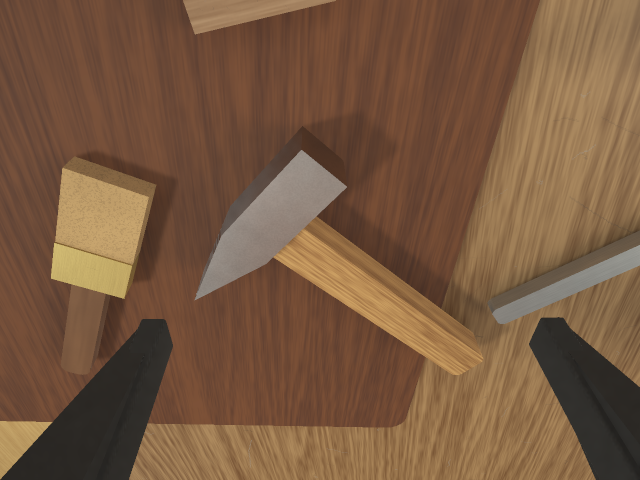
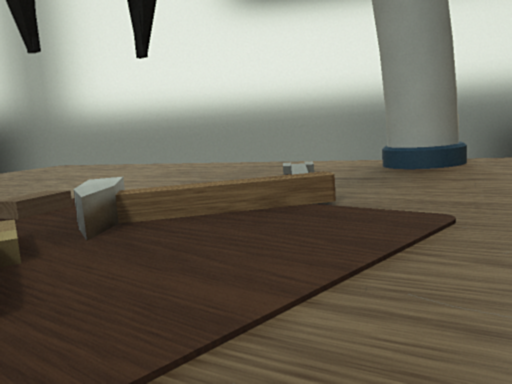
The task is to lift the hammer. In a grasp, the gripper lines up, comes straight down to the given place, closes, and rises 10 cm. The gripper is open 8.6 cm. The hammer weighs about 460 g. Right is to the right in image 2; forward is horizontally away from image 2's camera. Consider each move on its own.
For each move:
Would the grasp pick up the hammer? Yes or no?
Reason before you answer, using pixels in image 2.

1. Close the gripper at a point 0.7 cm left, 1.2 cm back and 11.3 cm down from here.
Open fingertips: (43, 216) and (142, 196)
Their height above the table: 0.6 cm
Way in: clear.
The fingers overlap it by 2.0 cm from their tips.
They meet a corner or a slope.
That's too steep for friction to hold.
Answer: No

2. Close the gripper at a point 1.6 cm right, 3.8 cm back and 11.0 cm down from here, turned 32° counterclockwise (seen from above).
Open fingertips: (89, 217) and (139, 195)
Their height above the table: 1.0 cm
Way in: a finger hits the hammer at (78, 192).
Answer: No
